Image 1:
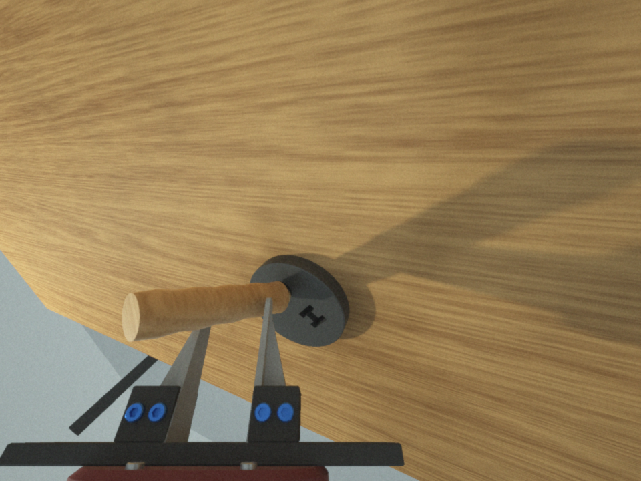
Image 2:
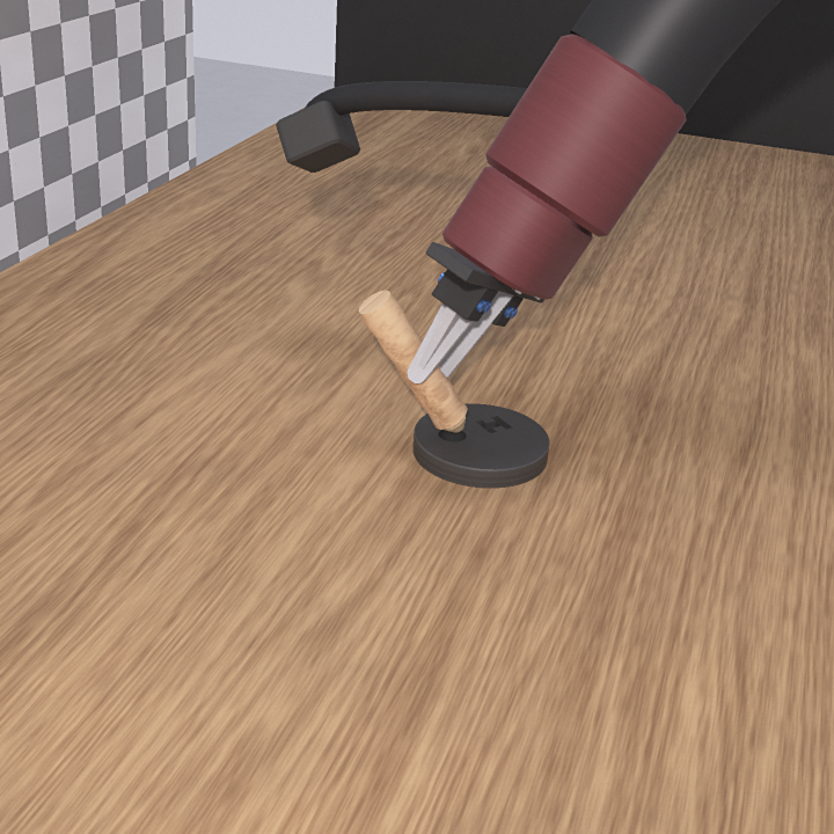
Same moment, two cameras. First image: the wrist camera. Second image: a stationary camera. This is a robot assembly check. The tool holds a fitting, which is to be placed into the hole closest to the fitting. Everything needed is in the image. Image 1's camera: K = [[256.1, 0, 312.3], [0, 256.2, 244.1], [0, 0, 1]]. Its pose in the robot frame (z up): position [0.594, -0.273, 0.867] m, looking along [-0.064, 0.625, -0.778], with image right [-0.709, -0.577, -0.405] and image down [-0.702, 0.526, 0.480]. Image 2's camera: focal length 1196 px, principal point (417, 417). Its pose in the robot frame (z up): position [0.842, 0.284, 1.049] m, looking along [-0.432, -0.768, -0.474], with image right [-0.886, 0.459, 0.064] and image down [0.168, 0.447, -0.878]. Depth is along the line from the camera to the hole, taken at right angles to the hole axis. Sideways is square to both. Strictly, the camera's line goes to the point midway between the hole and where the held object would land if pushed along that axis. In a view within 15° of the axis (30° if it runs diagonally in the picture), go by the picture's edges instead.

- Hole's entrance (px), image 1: (281, 290)
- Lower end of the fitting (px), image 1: (287, 295)
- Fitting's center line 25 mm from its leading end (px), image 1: (254, 300)
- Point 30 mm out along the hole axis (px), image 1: (252, 326)
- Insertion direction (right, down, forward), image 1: [0.41, -0.48, 0.78]
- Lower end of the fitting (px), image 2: (458, 428)
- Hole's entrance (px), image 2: (452, 435)
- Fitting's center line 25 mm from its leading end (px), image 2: (433, 390)
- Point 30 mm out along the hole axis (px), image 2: (457, 379)
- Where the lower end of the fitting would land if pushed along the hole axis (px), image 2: (458, 431)
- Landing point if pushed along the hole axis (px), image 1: (288, 293)

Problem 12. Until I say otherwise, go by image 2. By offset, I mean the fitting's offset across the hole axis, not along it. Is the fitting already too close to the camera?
No

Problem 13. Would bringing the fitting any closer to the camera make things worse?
No

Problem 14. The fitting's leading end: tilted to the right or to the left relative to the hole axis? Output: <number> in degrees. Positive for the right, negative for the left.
33

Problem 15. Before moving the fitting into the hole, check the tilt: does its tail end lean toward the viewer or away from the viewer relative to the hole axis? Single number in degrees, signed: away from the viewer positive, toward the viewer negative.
-8

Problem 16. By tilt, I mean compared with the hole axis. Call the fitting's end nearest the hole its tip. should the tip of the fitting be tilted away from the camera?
no

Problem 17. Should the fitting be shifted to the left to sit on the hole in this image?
Yes

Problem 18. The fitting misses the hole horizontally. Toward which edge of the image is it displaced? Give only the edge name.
right
